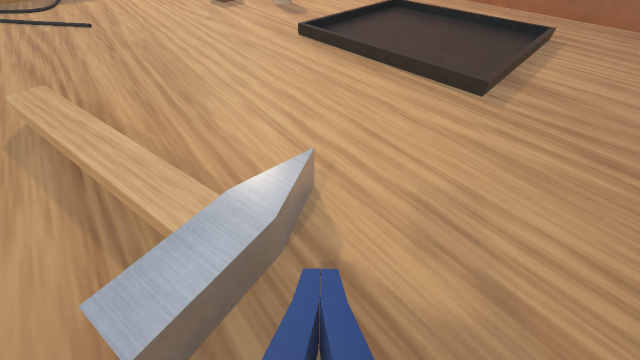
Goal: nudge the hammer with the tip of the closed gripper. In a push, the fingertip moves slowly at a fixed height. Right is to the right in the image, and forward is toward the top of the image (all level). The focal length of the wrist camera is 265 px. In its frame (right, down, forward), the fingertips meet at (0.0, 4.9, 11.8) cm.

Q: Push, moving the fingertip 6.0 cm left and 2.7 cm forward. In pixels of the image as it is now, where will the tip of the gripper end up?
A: (204, 237)

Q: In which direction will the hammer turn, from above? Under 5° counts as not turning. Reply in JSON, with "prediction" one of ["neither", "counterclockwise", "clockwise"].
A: {"prediction": "neither"}
